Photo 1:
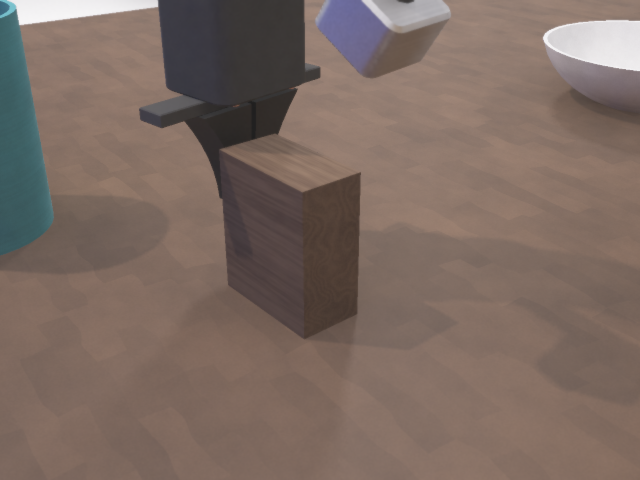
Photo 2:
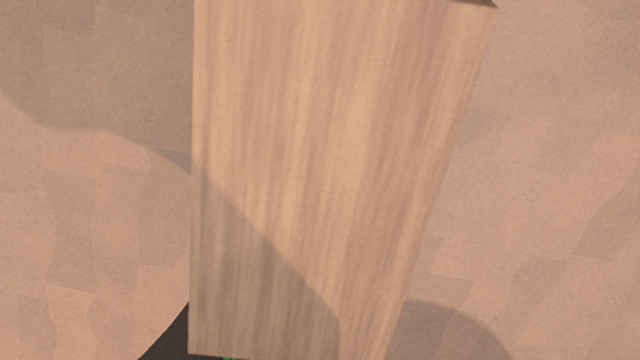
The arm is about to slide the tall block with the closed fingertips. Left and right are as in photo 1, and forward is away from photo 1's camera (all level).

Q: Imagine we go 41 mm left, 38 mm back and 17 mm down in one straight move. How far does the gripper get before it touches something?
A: All the way
